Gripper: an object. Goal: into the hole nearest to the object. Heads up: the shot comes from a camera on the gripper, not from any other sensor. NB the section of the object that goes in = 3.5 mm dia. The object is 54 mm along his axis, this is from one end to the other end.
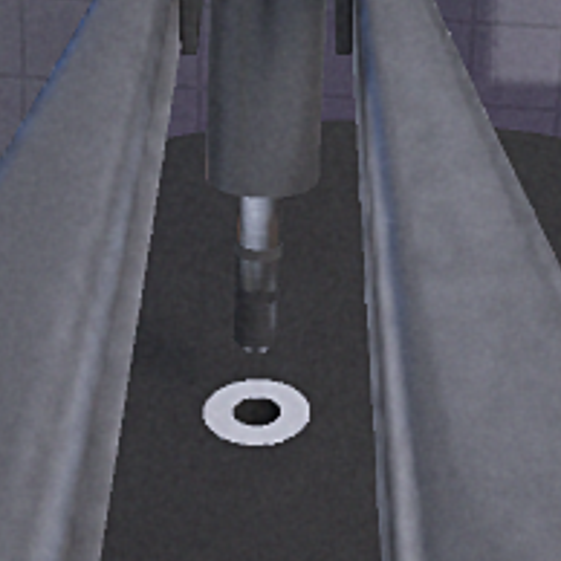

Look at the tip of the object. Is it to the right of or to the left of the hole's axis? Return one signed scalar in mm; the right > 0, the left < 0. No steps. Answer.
0.0

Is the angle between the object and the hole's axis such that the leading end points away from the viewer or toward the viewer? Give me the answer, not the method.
Toward

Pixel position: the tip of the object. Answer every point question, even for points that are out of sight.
[255, 344]

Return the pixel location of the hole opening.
[256, 411]

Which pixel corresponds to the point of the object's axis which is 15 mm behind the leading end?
[262, 163]

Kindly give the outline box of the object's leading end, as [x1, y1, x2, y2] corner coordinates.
[240, 337, 270, 352]

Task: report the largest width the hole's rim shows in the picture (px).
49

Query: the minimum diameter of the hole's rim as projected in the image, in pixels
30

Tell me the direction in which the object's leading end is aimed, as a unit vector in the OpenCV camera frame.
[-0.04, 0.98, 0.19]

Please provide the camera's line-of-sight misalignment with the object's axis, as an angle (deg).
63

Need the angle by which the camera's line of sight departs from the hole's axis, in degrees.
55

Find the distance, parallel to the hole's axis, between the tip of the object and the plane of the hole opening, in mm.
6.2 mm

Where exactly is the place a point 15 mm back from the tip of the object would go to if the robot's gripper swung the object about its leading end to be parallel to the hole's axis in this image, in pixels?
[253, 173]

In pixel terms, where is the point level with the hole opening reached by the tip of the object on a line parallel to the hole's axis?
[256, 412]
